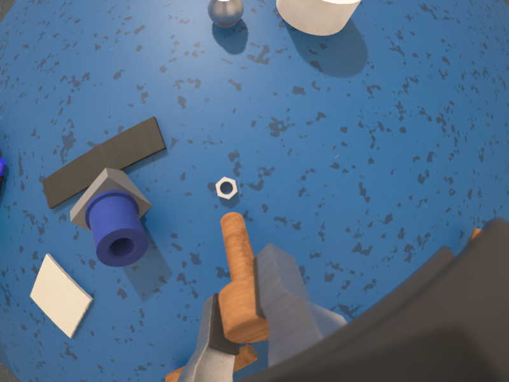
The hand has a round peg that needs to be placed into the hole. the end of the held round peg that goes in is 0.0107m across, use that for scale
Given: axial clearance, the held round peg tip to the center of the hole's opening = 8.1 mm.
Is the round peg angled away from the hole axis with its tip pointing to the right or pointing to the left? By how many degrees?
20.9° right

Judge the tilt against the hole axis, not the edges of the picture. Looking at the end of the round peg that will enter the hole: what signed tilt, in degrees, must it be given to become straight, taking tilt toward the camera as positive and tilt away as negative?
11.1°

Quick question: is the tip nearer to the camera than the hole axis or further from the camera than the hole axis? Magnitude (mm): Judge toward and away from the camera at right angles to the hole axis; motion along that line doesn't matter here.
10.0 mm further

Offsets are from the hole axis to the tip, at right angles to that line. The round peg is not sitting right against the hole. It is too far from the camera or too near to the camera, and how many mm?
Too far from the camera, by 10.0 mm.

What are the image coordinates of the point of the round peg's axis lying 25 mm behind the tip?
[241, 261]

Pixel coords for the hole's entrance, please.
[122, 249]

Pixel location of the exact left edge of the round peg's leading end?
[222, 222]

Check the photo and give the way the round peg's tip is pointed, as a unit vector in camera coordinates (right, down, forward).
[-0.21, -0.58, 0.79]

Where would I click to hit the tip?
[231, 219]

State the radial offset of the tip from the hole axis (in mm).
50.8
